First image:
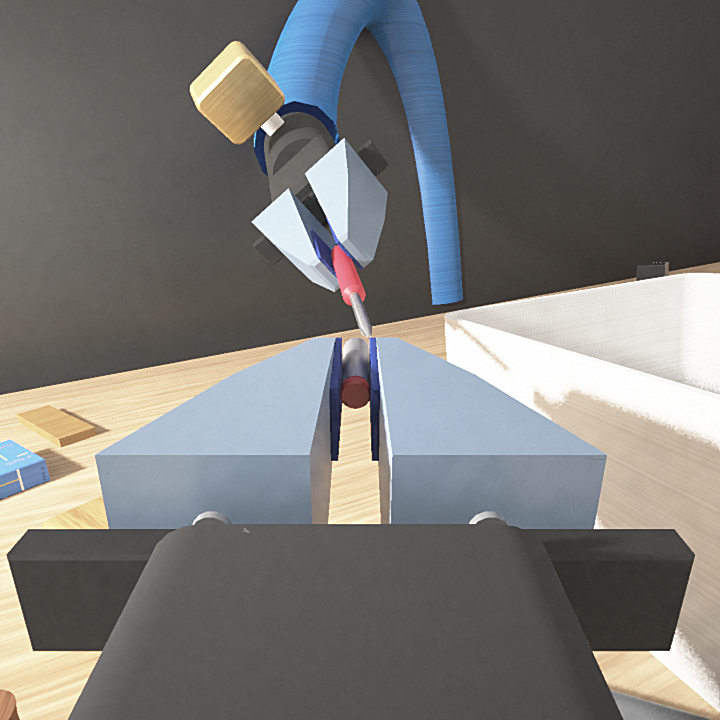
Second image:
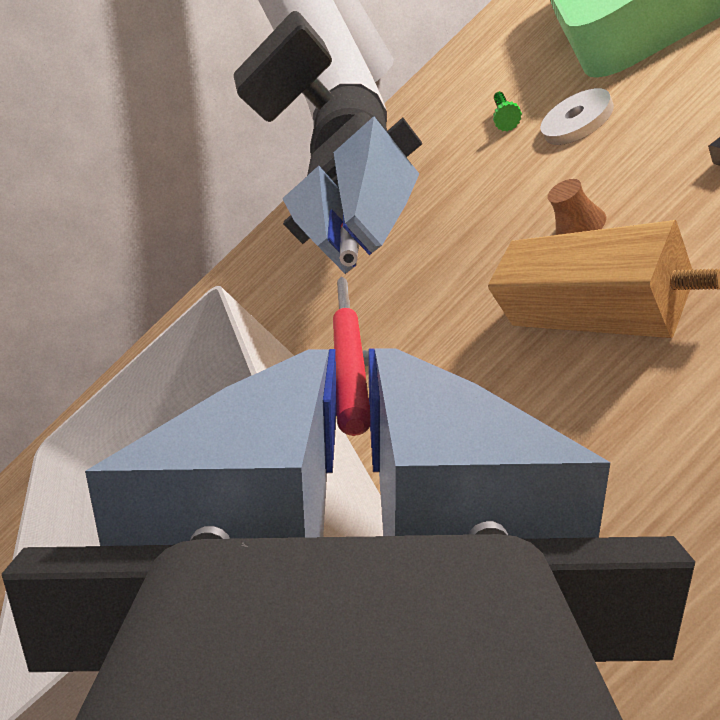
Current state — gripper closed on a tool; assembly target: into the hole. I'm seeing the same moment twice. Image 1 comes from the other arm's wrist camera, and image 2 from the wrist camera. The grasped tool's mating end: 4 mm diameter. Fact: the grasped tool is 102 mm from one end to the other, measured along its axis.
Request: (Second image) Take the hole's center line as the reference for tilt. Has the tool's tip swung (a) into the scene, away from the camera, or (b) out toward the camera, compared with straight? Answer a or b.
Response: a
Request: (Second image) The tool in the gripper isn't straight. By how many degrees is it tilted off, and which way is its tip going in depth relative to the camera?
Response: 8°, tip away from the camera
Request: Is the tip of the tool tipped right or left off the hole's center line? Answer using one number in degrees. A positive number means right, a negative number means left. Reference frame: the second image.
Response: -2
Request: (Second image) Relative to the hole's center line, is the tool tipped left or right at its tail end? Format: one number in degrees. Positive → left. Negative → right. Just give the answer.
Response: -2
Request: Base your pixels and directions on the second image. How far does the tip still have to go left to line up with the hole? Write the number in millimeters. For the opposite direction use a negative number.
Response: -2.6
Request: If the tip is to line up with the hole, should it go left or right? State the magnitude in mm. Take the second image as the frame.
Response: Right, 2.6 mm
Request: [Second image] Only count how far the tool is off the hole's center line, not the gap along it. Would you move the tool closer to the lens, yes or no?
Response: Yes
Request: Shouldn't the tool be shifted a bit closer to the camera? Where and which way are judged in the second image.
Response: Yes
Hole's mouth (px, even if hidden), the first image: x=356, y=349
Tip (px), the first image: x=369, y=337
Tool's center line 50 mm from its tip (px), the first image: x=351, y=287
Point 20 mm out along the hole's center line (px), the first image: x=356, y=328
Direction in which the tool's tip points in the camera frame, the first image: [0.12, 0.42, -0.90]
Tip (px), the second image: x=341, y=277
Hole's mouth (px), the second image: x=348, y=258
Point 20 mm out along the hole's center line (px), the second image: x=348, y=281
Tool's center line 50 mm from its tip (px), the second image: x=346, y=331
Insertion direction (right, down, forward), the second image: [-0.01, -0.59, 0.81]
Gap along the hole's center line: 11.3 mm
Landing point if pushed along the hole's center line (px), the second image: x=342, y=264
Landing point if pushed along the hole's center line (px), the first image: x=369, y=350
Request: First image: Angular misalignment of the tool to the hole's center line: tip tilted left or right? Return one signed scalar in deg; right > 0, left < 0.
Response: 7
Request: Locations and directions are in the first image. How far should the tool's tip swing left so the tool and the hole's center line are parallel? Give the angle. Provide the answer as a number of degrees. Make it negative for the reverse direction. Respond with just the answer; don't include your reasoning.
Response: 7
